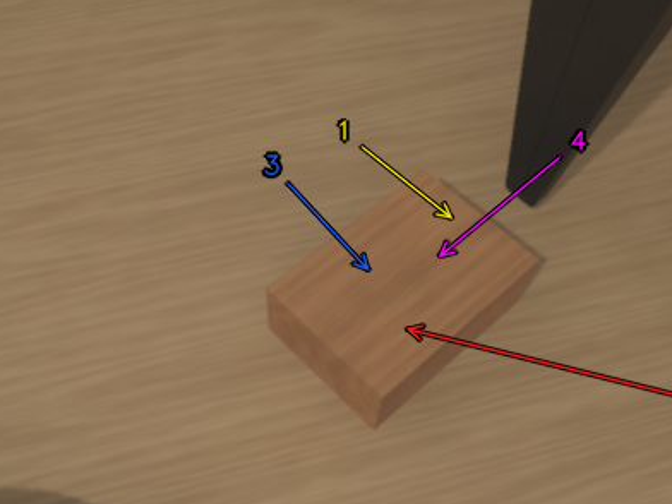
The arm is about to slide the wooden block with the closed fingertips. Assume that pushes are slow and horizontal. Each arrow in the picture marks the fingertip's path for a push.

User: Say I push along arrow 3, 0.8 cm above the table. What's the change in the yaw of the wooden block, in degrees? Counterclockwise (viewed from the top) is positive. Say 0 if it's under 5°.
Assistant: 0
